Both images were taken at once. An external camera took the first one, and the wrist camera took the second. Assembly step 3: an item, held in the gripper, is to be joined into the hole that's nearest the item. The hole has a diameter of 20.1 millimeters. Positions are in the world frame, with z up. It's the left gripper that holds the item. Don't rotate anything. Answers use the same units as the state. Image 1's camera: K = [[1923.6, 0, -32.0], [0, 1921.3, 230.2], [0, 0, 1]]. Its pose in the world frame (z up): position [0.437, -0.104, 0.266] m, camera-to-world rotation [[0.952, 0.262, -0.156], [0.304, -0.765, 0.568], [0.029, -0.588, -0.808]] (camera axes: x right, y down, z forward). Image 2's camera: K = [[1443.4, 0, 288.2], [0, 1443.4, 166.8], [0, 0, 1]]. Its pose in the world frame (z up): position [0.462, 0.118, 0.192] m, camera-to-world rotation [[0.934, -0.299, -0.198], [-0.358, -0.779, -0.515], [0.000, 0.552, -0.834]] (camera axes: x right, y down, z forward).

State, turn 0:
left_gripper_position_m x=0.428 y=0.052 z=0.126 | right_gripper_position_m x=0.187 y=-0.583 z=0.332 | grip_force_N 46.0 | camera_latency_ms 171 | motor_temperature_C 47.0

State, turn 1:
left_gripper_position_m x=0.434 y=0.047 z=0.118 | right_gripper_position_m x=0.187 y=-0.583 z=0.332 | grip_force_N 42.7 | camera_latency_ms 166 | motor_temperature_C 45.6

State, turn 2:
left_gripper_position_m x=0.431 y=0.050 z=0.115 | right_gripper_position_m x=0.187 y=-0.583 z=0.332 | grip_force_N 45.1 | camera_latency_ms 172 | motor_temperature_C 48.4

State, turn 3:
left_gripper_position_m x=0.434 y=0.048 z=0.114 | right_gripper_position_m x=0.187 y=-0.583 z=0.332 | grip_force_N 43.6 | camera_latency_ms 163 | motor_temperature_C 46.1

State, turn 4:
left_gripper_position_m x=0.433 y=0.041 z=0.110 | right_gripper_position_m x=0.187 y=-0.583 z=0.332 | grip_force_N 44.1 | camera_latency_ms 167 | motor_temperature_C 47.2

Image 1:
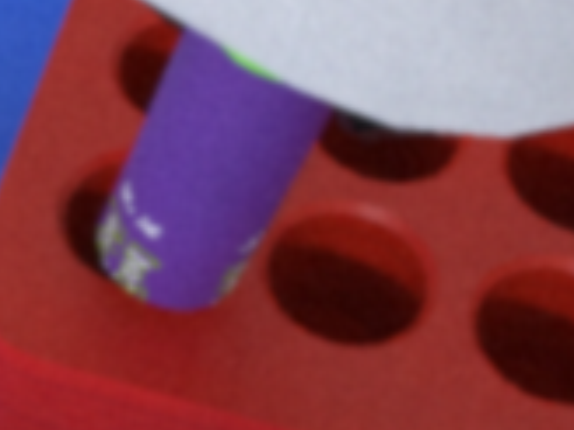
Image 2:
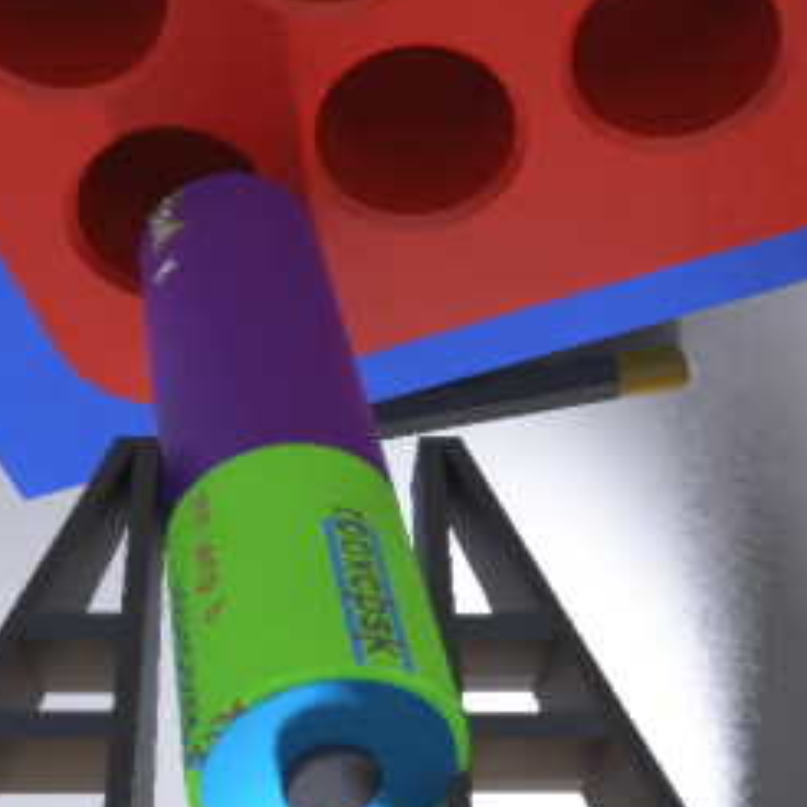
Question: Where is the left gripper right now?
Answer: x=0.433 y=0.041 z=0.110
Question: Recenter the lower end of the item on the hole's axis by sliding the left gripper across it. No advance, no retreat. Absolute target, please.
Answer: x=0.429 y=0.046 z=0.110
